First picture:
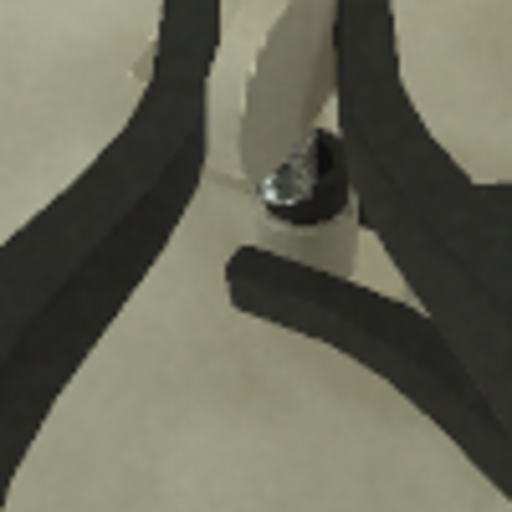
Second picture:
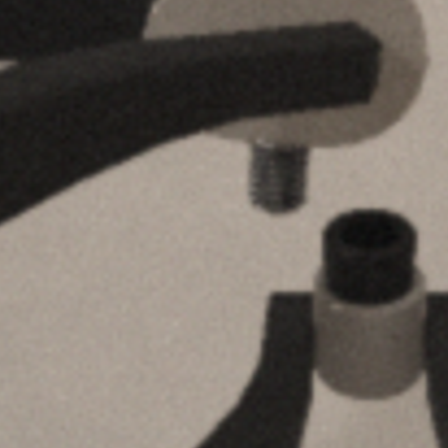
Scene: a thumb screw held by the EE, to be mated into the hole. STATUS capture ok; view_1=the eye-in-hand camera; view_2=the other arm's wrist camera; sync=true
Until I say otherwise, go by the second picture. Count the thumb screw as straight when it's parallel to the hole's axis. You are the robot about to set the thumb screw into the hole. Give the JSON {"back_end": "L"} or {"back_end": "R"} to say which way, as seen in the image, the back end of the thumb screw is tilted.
{"back_end": "R"}
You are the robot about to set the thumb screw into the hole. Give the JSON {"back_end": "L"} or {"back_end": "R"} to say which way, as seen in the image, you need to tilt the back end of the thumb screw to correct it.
{"back_end": "L"}
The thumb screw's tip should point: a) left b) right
b
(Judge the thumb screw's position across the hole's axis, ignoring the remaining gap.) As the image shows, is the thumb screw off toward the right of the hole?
No
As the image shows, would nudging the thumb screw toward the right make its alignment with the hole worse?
No
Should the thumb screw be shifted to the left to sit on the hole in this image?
No
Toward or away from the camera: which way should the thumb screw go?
Away from the camera
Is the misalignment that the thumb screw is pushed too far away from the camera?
No
